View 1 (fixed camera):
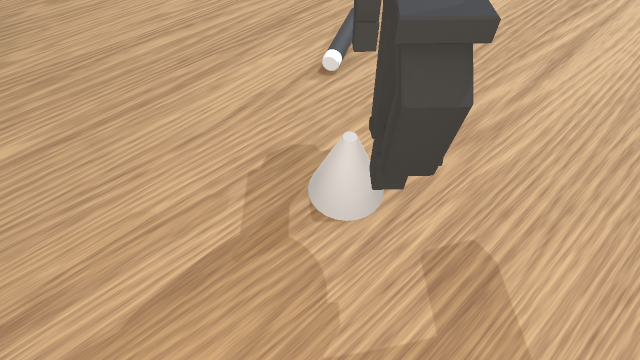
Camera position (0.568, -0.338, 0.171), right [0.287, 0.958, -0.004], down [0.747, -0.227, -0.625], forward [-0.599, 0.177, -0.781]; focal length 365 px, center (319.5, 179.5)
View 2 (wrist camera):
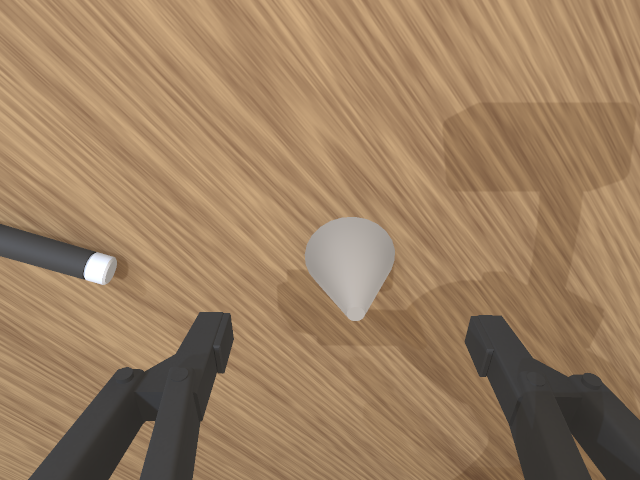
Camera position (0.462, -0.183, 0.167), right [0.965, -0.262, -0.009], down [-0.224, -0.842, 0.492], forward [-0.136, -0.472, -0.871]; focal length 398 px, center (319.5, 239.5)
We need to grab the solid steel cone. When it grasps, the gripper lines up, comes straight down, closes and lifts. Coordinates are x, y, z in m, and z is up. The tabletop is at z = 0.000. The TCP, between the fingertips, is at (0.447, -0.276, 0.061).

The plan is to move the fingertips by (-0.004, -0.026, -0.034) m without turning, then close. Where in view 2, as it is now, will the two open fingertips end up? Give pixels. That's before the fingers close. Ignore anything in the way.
(260, 318) and (440, 320)

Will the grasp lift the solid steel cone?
No
